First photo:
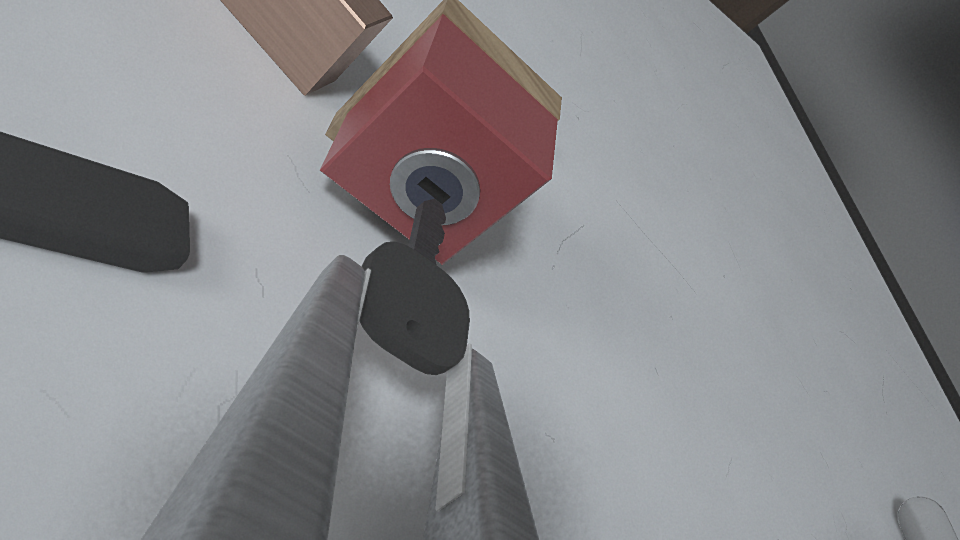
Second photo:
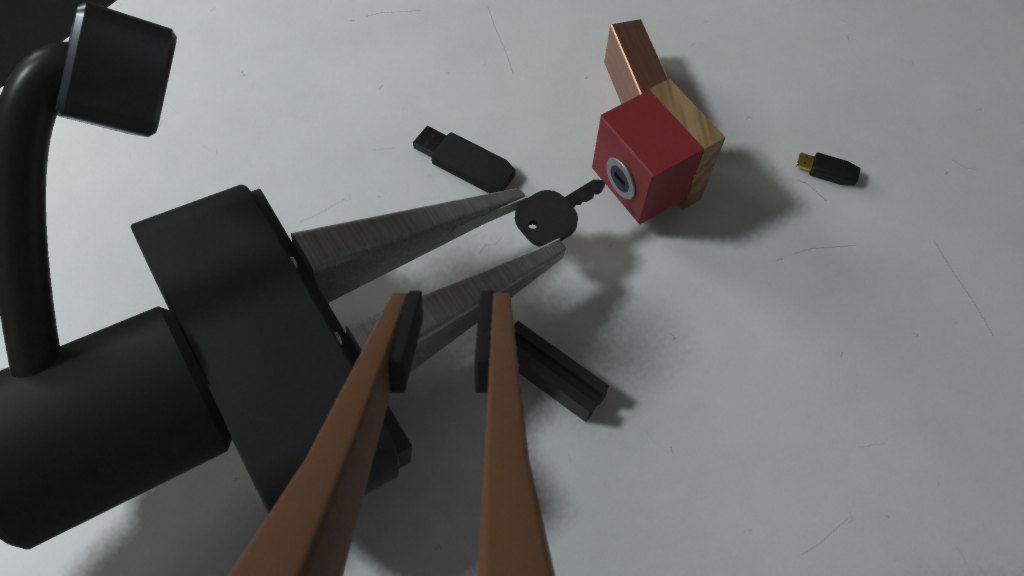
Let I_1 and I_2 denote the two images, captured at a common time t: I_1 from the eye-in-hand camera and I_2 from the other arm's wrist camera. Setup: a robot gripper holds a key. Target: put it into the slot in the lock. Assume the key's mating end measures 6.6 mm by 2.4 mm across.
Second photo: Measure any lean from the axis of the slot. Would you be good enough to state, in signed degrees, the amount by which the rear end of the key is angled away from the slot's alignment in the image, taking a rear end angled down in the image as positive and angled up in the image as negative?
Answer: +3°
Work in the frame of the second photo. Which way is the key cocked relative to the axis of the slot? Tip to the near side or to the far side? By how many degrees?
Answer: far side, 2°
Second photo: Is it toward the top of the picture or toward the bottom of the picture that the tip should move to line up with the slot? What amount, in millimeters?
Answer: down, 1.7 mm
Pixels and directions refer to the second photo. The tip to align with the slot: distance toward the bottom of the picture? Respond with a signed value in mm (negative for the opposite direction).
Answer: 1.7
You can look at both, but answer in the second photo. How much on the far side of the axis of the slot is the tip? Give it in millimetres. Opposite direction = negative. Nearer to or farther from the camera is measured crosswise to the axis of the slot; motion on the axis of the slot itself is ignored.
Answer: -2.3
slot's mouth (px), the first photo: (434, 190)
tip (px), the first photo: (434, 204)
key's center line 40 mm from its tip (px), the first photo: (406, 348)
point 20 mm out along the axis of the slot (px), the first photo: (417, 248)
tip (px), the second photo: (603, 183)
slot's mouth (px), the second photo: (619, 179)
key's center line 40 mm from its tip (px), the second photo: (526, 230)
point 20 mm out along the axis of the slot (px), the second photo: (580, 200)
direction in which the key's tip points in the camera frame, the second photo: [0.81, -0.51, 0.28]
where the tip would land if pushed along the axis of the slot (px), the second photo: (619, 174)
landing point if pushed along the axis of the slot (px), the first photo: (441, 181)
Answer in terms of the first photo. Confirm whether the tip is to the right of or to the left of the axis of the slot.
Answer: right
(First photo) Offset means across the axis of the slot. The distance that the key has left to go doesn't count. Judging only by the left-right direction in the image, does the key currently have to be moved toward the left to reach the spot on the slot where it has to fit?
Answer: Yes
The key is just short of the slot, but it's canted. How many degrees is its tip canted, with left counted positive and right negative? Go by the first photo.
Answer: +3°
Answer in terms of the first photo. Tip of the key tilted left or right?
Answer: Left
